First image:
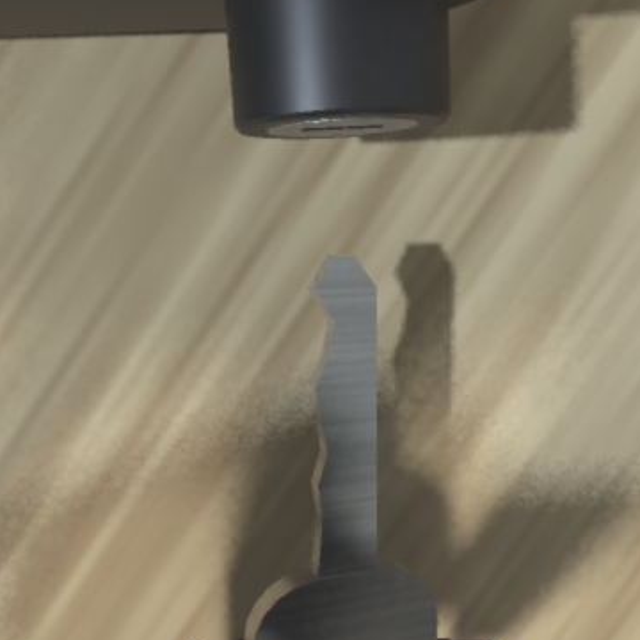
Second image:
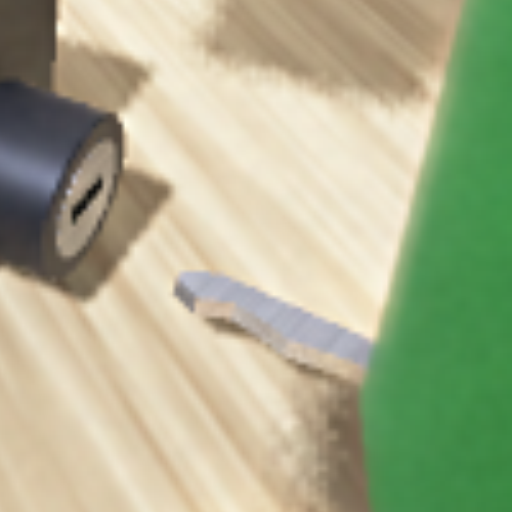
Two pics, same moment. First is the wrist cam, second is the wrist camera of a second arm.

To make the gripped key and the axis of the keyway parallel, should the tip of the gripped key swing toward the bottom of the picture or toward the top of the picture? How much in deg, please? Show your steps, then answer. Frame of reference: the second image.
Tip at (178, 281)
10 mm back along its center line: (275, 325)
If it were straight, that would be at (278, 321)
The difference has a component of 4.3 px toward the bottom of the picture
At about 10.65 px/mm, that's 4.3 / 10.65 = 0.4 mm
Its rear end leans asin(0.4 / 10) = 2° that way, so its tip points toward the top of the picture
So: 2 deg down

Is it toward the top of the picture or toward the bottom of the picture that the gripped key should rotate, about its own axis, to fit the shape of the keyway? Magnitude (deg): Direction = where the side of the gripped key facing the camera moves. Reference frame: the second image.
14 deg down

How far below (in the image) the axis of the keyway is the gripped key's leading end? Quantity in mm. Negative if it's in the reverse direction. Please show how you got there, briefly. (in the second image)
Tip at (178, 281), keyway at (86, 199)
Gap along the axis ≈ 10.4 mm
Pushed straight in, it lands at (82, 243)
Its miss has a component of 42.5 px toward the bottom of the picture
Scale that way ≈ 10.08 px/mm
Offset = 42.5 / 10.08 = 4.2 mm
So: 4.2

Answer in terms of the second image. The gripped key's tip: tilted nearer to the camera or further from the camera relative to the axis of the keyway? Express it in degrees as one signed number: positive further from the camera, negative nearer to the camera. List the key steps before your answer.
If it were straight, the gripped key would be seen about 77° from end-on
It's seen about 75° from end-on
Its rear end leans 77 - 75 = 2° nearer to the camera, so its tip points further from the camera
So: 2

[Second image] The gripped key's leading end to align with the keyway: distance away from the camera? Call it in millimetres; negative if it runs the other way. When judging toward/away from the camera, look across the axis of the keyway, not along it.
-4.0

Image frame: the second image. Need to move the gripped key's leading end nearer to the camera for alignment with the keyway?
yes
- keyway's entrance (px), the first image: (342, 127)
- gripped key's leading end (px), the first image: (340, 254)
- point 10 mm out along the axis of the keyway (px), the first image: (349, 252)
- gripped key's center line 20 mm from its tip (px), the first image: (342, 468)
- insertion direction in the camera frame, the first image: [-0.05, -0.98, -0.18]
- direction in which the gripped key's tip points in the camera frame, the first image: [-0.01, -0.98, -0.18]
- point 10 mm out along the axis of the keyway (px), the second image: (181, 235)
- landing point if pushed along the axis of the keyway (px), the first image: (334, 135)
